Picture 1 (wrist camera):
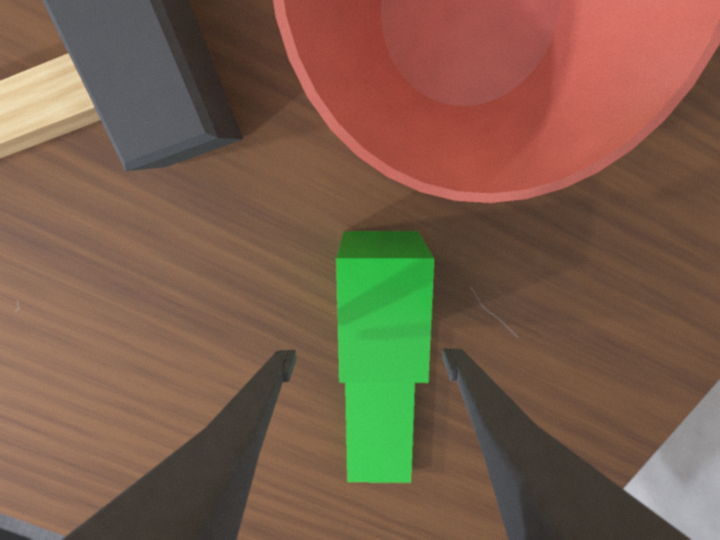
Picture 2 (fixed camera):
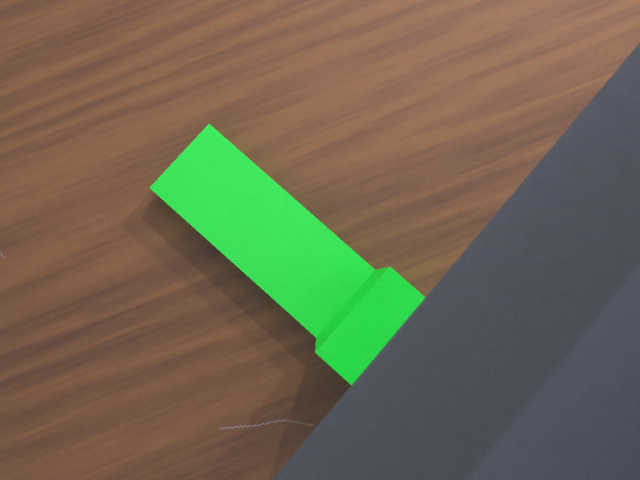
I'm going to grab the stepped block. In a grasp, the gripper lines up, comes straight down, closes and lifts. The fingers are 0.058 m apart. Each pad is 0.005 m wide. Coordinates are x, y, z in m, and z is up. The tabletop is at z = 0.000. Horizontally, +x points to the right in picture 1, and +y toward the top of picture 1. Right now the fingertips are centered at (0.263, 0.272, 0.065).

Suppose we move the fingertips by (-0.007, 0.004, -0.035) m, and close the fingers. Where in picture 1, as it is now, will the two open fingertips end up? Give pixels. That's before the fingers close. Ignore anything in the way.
(293, 311) and (415, 310)

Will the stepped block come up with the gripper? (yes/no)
no
